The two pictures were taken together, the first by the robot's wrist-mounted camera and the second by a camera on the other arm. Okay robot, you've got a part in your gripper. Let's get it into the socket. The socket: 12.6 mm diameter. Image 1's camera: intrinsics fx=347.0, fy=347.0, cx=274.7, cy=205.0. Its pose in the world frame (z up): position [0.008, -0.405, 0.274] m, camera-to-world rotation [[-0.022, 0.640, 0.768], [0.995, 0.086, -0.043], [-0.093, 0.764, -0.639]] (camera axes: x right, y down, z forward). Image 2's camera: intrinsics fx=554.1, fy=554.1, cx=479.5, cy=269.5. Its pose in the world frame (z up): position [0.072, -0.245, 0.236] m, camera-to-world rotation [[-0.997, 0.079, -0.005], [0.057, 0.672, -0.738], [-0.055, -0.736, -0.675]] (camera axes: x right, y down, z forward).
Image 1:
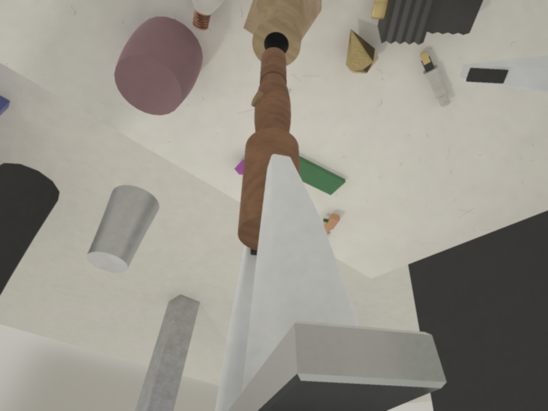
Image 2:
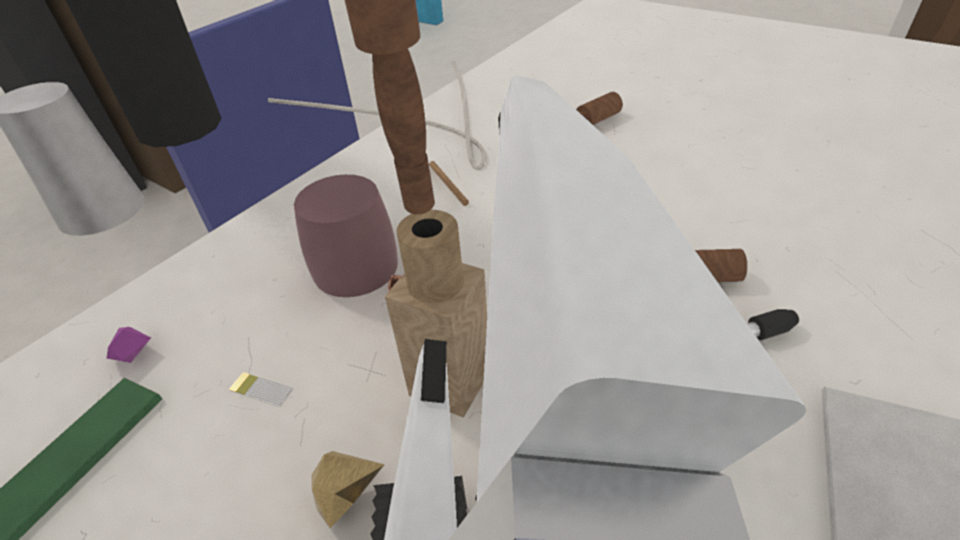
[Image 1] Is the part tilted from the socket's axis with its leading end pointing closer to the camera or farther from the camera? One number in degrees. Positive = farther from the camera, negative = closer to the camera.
-0.1
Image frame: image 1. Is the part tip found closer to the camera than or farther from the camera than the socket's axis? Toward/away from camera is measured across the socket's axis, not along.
Farther
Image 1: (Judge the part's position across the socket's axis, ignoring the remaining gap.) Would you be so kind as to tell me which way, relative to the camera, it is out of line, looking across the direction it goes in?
Away from the camera
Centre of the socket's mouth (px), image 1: [276, 44]
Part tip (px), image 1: [273, 58]
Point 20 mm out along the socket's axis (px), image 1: [272, 64]
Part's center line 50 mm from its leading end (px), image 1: [272, 124]
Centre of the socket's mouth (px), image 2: [427, 227]
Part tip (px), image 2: [419, 204]
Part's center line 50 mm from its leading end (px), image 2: [396, 83]
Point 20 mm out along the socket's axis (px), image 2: [420, 185]
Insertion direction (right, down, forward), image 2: [0.05, 0.74, 0.67]
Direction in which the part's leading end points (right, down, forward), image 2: [0.07, 0.67, 0.74]
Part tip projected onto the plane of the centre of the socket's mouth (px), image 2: [423, 227]
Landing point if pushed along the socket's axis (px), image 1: [275, 47]
